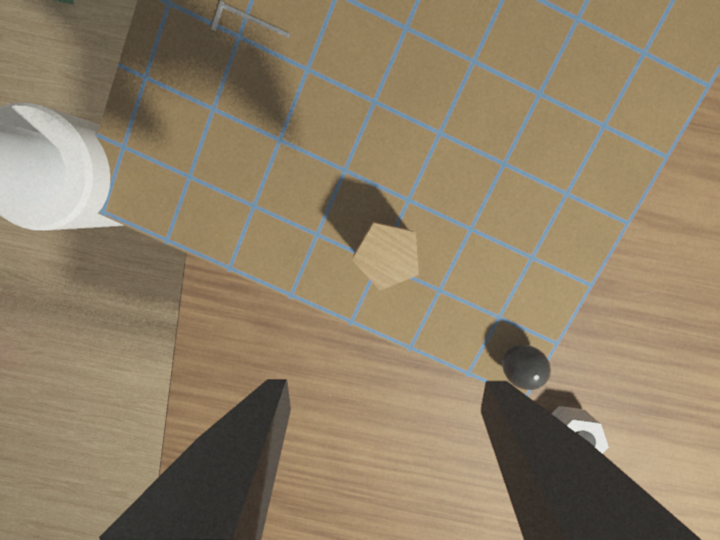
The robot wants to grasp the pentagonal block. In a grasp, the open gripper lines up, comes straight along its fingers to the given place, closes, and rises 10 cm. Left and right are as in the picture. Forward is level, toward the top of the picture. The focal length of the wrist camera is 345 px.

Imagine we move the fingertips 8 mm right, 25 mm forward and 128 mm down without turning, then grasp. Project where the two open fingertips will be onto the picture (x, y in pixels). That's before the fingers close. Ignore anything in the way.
[337, 272] and [438, 272]

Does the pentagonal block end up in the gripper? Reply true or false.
true

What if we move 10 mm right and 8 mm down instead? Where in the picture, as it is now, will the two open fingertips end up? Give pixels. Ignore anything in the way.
[317, 383] and [500, 384]

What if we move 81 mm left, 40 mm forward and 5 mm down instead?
[81, 289] and [273, 289]
